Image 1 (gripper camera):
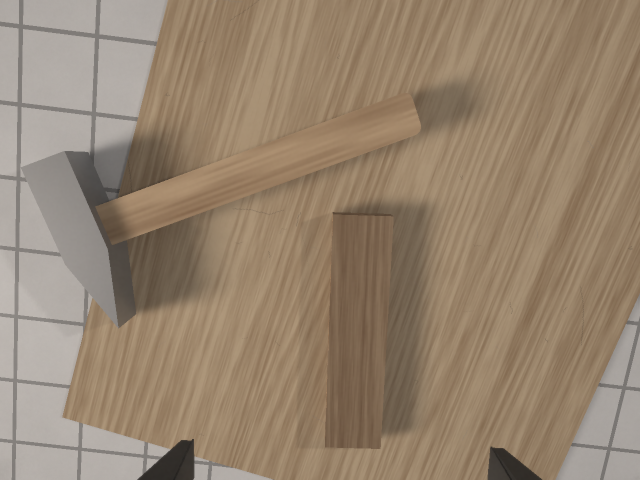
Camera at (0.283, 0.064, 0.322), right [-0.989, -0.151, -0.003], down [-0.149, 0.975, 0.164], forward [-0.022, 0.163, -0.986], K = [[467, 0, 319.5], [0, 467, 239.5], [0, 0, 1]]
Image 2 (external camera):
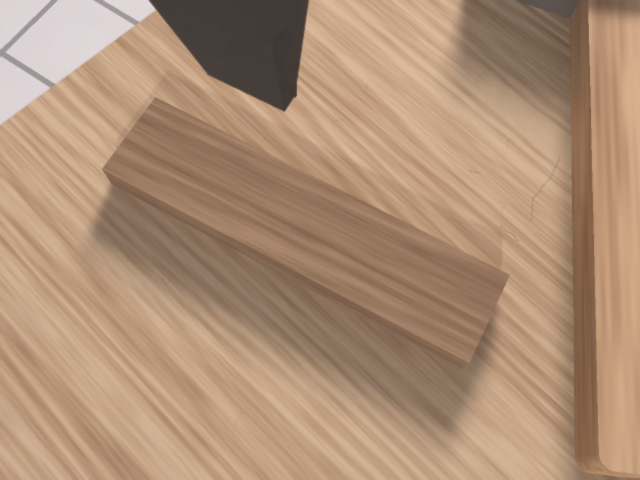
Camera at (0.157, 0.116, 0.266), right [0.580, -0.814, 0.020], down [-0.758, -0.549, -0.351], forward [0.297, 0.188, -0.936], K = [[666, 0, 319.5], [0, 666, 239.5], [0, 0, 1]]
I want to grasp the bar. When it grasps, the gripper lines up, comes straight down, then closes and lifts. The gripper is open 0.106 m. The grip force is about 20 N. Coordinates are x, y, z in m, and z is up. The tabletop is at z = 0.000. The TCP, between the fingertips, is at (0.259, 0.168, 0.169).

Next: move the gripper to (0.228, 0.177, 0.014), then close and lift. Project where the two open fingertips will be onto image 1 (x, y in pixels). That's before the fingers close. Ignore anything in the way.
(298, 337) and (451, 340)

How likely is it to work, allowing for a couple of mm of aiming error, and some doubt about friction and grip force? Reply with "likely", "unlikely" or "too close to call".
too close to call

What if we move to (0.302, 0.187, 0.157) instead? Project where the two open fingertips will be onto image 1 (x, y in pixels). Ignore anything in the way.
(87, 469) and (359, 475)

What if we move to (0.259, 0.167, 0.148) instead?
(208, 424) and (471, 431)

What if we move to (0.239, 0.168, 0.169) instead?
(251, 466) and (544, 473)

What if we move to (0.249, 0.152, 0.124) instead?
(247, 368) and (482, 374)
